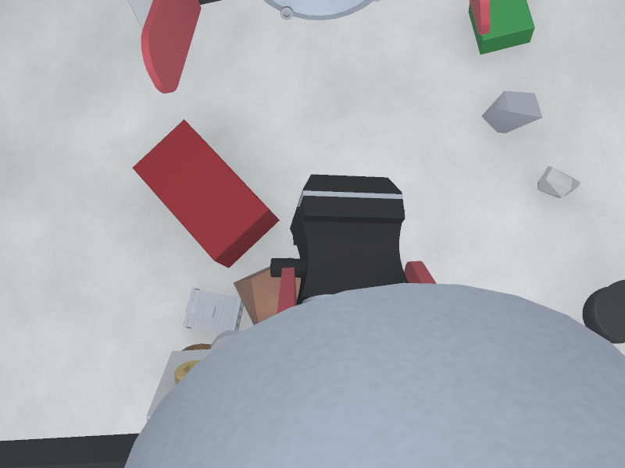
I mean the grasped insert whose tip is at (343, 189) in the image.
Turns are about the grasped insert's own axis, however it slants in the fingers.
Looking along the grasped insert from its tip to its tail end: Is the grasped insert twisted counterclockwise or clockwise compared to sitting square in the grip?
counterclockwise
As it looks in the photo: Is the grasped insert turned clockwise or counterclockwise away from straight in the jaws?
clockwise
